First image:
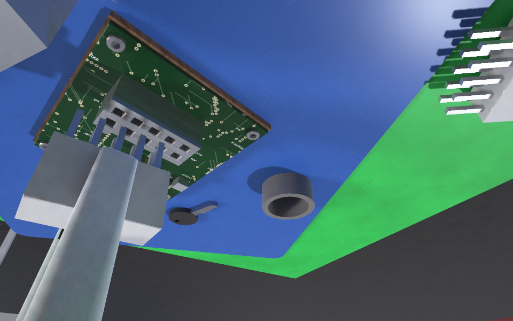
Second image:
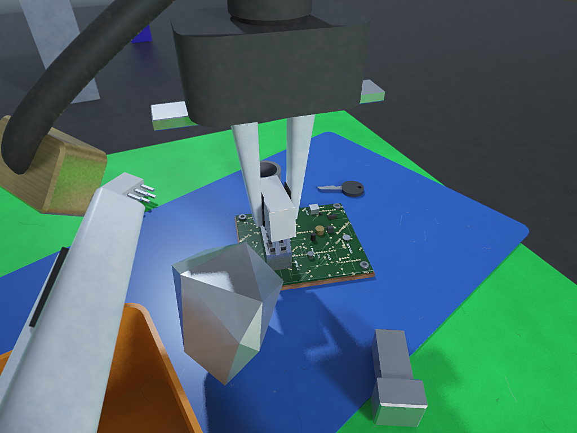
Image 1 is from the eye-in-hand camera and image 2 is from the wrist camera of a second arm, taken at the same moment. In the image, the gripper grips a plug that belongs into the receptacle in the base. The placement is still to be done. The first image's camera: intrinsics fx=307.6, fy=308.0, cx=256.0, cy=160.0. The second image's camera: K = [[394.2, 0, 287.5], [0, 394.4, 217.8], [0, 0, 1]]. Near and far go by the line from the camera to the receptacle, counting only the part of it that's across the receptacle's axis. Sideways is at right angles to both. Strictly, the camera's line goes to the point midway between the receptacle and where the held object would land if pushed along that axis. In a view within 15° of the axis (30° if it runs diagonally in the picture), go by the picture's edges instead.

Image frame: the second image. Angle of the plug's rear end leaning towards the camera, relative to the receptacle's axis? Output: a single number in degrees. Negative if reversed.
-1.6
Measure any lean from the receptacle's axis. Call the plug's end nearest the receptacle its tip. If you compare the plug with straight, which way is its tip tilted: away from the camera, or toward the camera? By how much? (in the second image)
Toward the camera, 1.6 degrees
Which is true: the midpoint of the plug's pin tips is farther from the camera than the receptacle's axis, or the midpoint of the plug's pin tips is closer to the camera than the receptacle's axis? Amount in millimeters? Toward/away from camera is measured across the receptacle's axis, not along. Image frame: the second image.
closer, 11.7 mm
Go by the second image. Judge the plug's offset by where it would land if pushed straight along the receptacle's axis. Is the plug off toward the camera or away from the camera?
toward the camera
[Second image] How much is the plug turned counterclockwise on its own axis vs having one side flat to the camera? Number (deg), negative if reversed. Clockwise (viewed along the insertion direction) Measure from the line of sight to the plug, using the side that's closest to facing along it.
13.2
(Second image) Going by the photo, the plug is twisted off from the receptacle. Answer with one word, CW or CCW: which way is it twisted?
CCW
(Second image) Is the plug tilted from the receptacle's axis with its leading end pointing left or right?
right
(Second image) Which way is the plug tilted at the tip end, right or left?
Right
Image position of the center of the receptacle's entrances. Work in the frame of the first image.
(149, 136)
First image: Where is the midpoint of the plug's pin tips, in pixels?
(119, 134)
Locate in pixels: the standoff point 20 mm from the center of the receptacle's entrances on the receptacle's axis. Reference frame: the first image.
(138, 173)
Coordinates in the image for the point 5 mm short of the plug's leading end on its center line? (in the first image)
(116, 143)
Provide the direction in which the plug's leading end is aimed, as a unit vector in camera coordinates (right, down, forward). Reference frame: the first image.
[-0.05, -0.79, 0.62]
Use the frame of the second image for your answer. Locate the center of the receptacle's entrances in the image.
(274, 234)
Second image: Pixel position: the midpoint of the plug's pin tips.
(276, 238)
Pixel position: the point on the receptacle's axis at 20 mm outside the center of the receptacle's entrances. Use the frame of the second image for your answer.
(273, 213)
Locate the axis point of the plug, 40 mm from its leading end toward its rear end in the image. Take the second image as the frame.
(273, 192)
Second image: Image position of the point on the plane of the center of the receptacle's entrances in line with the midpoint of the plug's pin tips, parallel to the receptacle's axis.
(276, 244)
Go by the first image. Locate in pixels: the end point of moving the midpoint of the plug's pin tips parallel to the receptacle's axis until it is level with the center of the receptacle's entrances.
(124, 123)
